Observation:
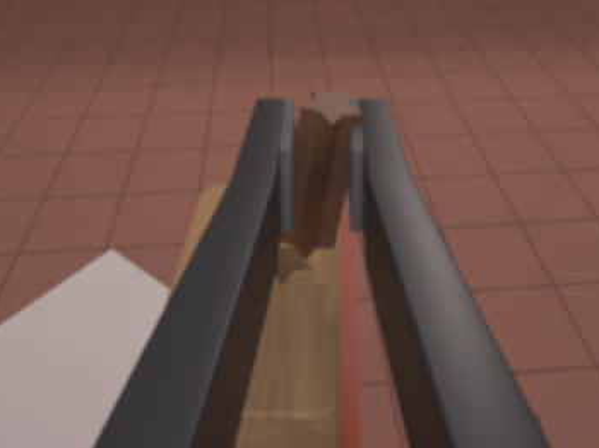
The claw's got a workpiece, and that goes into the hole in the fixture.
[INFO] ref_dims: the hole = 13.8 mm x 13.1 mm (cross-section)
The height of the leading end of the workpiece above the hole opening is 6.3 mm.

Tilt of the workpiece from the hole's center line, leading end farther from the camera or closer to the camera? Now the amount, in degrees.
6° farther

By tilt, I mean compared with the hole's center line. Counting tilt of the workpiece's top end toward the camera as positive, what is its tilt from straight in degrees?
6°

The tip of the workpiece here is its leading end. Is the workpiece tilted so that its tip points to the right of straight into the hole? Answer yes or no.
no

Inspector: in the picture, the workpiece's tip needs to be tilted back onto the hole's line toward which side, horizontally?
Right

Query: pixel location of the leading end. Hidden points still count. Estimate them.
[306, 237]

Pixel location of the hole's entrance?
[284, 260]

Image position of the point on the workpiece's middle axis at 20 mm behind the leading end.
[320, 165]

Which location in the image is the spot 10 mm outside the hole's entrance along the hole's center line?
[283, 223]

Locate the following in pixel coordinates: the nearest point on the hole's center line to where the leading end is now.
[283, 237]

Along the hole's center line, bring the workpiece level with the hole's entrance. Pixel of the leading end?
[306, 260]
